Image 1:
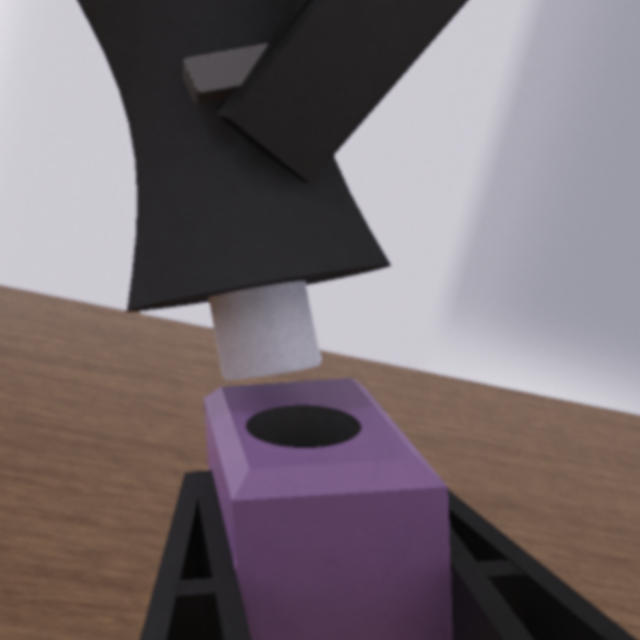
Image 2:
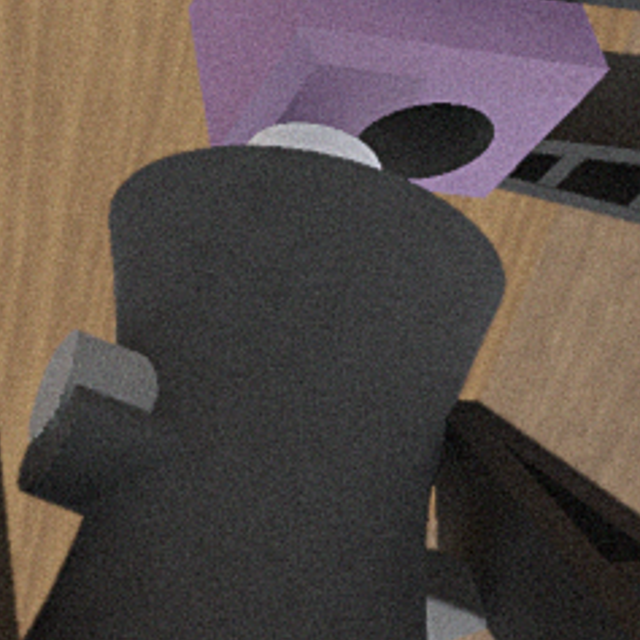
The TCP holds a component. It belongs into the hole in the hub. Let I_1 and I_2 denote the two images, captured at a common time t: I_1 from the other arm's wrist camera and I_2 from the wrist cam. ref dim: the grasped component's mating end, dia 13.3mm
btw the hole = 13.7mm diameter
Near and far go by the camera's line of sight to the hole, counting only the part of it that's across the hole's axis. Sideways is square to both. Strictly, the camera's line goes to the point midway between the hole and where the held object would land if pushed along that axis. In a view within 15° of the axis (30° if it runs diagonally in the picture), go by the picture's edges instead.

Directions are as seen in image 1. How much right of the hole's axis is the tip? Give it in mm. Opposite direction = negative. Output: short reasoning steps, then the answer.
Tip at [272, 371], hole at [302, 425]
Gap along the axis ≈ 2.9 mm
Pushed straight in, it lands at [273, 393]
Its miss has a component of 27.4 px left
Scale that way ≈ 7.99 px/mm
Offset = 27.4 / 7.99 = 3.4 mm
Answer: -3.4
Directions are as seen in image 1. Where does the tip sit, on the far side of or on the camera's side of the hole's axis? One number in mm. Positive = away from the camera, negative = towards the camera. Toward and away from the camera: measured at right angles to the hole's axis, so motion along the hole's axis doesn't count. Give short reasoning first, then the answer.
Image 1: tip at [272, 371], hole at [302, 425]
Image 2: tip at [312, 161], hole at [422, 142]
Let g be the gap along the axis, d the offset away from image 1's camera, and s the offset to the right in image 1
s ≈ -3.4 mm
In image 1 it looks 6.9 mm out along the axis: 0.93 g + 0.37 d + 0.01 s = 6.9
In image 2 it looks -0.5 mm out along the axis: 0.85 g - 0.38 d - 0.38 s = -0.5
Solving: g = 3.0 mm, d = 11.3 mm
Answer: 11.3
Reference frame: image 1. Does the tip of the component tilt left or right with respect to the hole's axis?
Right
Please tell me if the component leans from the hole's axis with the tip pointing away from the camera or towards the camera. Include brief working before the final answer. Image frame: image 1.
If it were straight, the component would be seen about 72° from end-on
It's seen about 87° from end-on
Its back end leans 87 - 72 = 15° away from the camera, so its tip points towards the camera
Answer: Towards
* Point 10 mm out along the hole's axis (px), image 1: [298, 344]
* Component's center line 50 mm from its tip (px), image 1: [204, 22]
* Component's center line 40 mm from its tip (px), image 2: [247, 562]
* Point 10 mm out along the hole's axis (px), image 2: [447, 229]
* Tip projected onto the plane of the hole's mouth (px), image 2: [307, 136]
